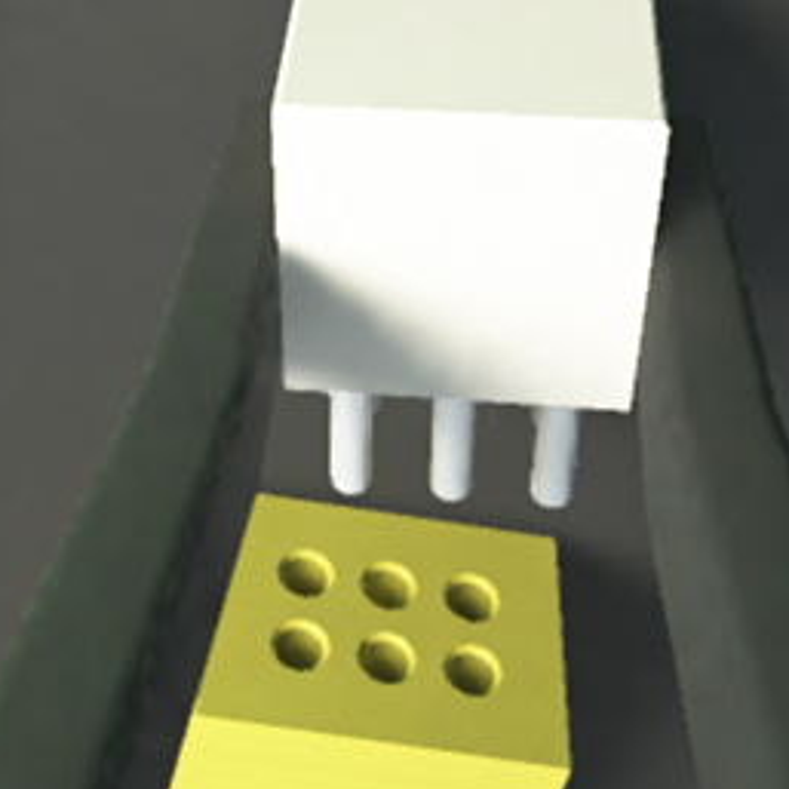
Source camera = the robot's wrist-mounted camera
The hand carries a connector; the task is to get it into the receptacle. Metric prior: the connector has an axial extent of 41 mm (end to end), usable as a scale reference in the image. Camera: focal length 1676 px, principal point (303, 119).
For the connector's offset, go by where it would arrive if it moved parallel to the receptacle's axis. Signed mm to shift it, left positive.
1 mm
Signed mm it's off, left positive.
-1 mm
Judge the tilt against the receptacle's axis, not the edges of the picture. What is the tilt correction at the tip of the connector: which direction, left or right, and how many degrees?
Left, 10°
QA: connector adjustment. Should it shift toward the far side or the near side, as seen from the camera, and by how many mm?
Far side, 2 mm
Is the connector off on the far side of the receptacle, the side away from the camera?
No
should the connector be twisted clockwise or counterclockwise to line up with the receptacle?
counterclockwise
